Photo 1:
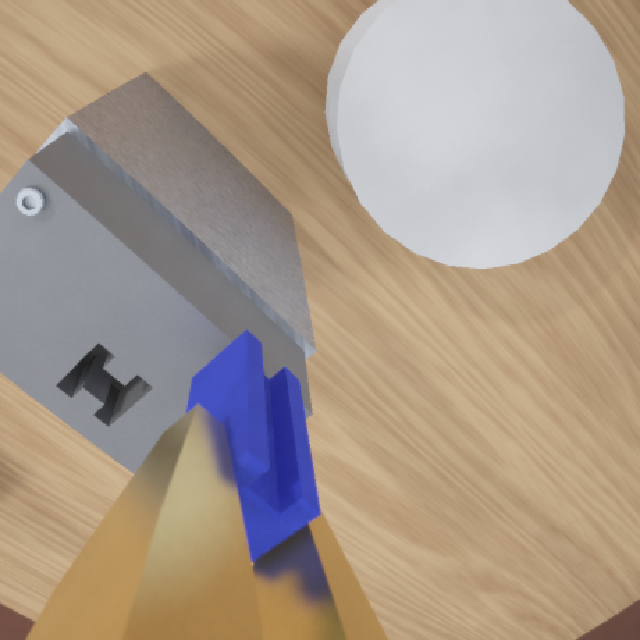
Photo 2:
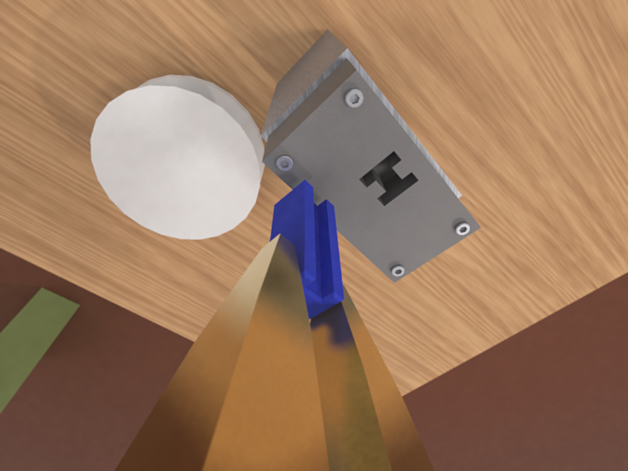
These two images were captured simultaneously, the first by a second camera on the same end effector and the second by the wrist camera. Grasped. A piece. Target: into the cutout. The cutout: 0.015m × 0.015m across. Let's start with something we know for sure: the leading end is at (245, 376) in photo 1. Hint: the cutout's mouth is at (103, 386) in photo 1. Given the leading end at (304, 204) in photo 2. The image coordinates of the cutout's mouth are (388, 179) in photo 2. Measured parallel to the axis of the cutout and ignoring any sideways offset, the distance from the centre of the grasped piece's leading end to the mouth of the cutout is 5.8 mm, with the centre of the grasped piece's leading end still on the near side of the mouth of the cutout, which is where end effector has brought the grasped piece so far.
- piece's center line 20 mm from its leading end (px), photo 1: (245, 431)
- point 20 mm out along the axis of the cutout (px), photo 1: (83, 446)
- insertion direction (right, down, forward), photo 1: [0.00, -0.57, 0.82]
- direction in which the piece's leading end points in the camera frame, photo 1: [-0.01, -0.48, 0.88]
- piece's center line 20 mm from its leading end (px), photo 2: (304, 242)
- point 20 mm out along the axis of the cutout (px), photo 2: (403, 208)
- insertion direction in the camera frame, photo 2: [-0.02, -0.56, 0.83]
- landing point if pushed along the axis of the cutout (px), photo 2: (304, 196)
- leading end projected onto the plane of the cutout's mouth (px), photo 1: (245, 361)

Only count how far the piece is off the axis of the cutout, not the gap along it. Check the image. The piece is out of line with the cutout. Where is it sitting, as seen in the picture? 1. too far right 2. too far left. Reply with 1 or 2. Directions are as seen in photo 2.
2

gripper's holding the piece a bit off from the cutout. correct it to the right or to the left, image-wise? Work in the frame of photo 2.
to the right

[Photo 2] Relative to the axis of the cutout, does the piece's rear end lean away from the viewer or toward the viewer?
away

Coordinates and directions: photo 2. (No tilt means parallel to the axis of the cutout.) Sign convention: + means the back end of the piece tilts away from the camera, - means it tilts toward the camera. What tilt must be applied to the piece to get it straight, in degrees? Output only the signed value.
-6

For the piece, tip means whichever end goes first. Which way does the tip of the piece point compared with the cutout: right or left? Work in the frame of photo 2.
Right
